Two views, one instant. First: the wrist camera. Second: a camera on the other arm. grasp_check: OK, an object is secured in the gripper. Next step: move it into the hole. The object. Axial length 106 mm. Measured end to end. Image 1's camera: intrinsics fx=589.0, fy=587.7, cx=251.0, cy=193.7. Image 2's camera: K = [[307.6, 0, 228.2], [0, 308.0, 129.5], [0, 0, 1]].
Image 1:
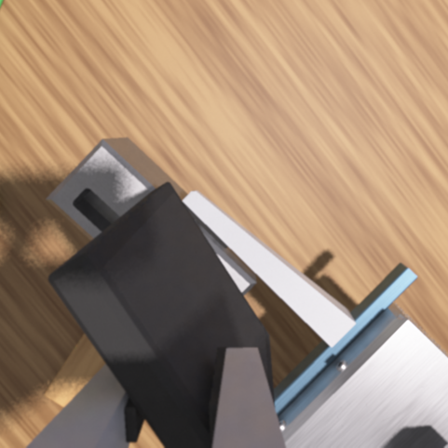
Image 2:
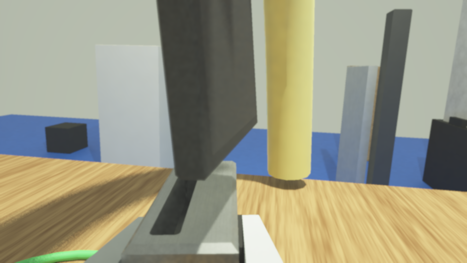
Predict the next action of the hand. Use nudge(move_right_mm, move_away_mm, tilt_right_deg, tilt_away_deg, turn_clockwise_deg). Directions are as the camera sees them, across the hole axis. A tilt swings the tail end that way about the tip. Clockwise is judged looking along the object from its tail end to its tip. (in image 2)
nudge(-17.4, 21.2, 3, 0, -14)

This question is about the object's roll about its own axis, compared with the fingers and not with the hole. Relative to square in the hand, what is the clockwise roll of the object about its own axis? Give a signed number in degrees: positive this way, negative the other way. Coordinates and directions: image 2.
-30

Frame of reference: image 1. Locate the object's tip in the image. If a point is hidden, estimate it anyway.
[211, 265]

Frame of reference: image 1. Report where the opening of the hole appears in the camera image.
[143, 254]

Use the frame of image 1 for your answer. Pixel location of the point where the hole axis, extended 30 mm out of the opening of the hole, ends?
[130, 272]

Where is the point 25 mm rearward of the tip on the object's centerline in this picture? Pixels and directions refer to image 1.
[205, 286]

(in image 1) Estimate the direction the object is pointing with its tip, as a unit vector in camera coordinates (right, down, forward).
[0.00, -0.14, 0.99]

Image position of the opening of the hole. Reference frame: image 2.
[182, 190]

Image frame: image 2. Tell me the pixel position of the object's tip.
[228, 145]

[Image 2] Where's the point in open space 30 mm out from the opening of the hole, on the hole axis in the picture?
[178, 117]

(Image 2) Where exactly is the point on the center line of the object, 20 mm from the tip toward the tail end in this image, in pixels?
[224, 83]

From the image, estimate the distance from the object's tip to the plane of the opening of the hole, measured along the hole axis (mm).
23.3

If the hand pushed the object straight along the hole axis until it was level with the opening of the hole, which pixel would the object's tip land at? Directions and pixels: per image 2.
[230, 211]

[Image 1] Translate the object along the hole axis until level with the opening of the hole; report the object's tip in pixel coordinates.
[213, 251]

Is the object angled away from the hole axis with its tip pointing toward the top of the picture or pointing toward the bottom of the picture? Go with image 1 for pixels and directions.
Up

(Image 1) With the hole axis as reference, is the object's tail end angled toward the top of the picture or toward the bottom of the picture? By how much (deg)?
2° down
